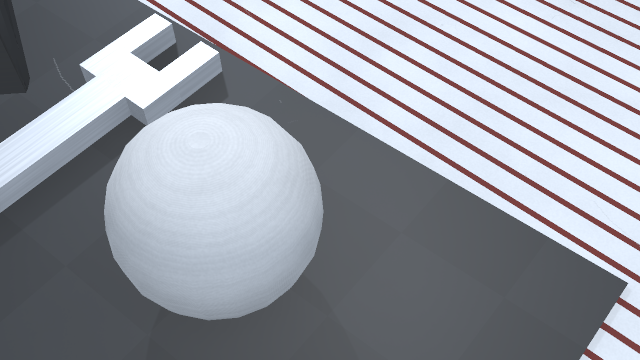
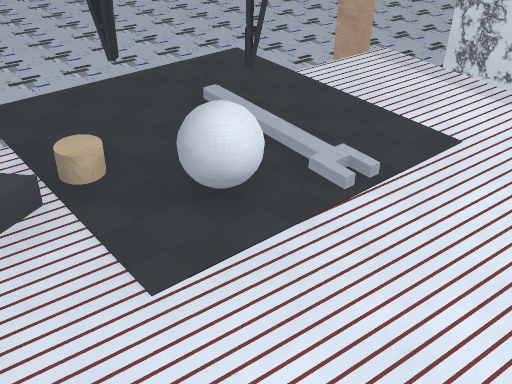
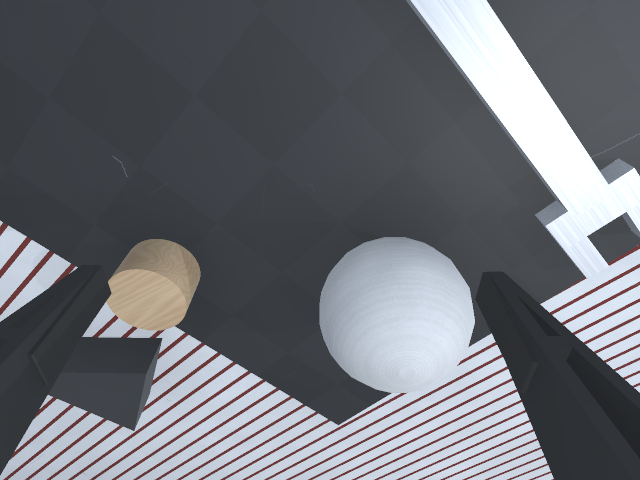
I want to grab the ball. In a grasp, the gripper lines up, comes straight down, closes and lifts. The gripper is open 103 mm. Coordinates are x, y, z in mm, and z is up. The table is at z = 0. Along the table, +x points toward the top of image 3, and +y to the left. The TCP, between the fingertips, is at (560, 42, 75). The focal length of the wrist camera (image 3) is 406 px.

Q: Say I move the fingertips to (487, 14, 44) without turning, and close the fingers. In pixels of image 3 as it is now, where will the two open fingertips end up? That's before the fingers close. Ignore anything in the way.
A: (251, 368) and (486, 372)

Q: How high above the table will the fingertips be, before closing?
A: 44 mm

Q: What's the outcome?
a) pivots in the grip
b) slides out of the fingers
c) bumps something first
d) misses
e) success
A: b

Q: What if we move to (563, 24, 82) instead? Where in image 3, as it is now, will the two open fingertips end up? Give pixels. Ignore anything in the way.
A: (165, 285) and (561, 291)

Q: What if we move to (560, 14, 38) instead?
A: (234, 214) and (523, 219)
